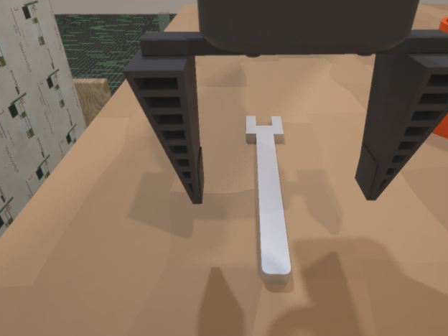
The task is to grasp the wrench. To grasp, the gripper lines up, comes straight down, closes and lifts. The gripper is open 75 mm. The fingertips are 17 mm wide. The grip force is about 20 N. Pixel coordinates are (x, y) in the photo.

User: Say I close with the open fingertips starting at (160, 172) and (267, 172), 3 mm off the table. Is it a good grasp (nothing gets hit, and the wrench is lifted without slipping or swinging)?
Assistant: No.
